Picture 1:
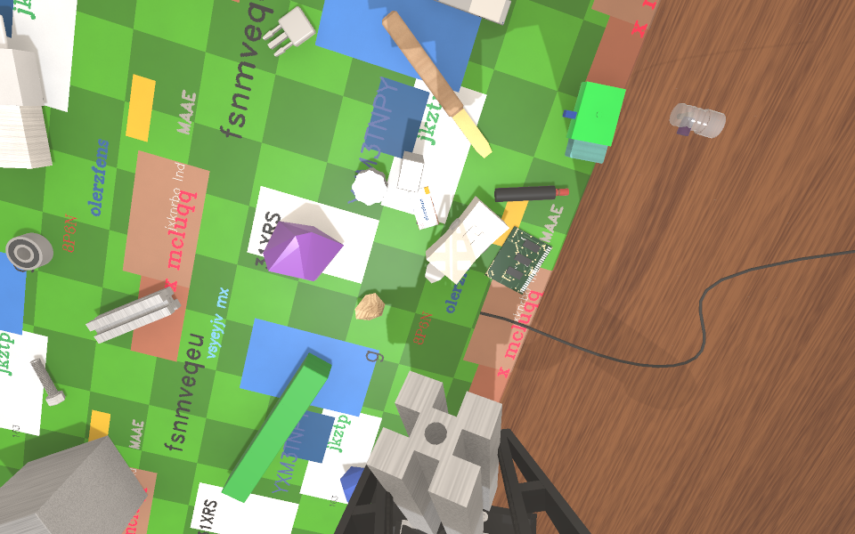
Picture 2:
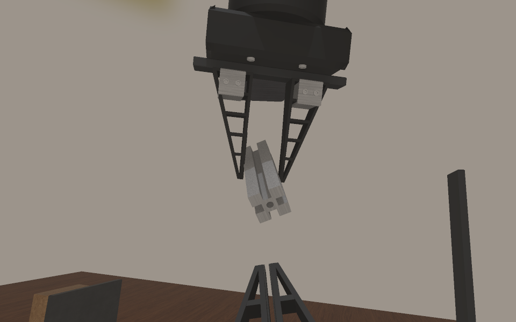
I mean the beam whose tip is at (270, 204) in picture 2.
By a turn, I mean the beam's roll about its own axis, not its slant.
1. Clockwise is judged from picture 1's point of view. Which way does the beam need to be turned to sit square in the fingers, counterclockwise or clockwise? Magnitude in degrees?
29.2 degrees counterclockwise
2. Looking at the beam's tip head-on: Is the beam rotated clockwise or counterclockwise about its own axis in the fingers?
Counterclockwise
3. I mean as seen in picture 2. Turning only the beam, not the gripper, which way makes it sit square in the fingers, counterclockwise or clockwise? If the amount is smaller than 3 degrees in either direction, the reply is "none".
Clockwise
